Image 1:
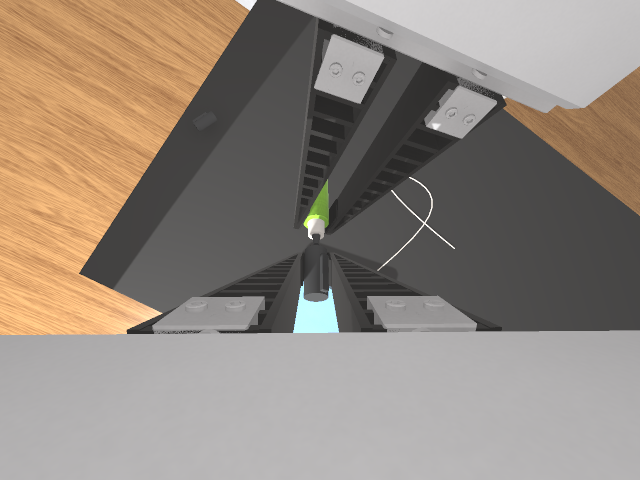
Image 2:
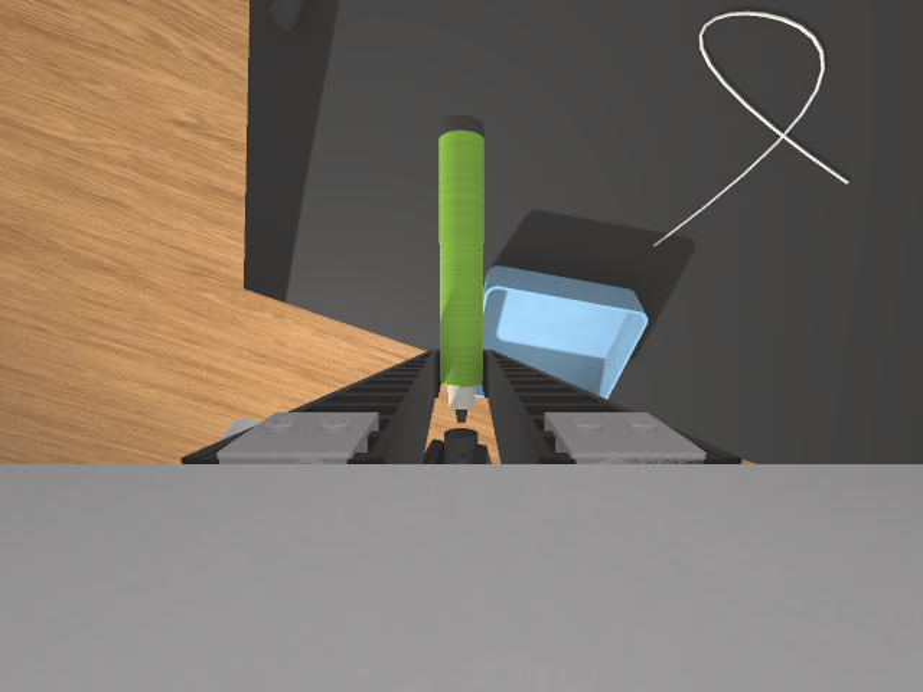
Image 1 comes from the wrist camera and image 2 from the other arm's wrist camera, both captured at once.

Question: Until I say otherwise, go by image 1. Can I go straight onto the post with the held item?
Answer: Yes. It's lined up and straight, so slide it straight on.
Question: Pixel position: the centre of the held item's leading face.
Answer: (315, 250)
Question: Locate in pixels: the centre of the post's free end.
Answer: (316, 244)
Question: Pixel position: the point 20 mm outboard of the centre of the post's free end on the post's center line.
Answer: (316, 273)
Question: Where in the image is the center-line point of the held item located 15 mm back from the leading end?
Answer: (315, 272)
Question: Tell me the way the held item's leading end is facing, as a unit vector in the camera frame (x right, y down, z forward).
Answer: [-0.01, -0.84, 0.54]
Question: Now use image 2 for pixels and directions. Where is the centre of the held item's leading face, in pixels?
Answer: (461, 432)
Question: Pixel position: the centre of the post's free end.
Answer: (461, 422)
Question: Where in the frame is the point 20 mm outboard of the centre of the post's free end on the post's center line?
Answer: (461, 470)
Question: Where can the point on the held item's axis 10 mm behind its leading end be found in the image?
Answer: (461, 457)
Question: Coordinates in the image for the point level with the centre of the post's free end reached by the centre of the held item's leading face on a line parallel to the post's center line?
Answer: (461, 422)
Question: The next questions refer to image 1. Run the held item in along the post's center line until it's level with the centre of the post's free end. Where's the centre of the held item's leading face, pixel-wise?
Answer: (315, 244)
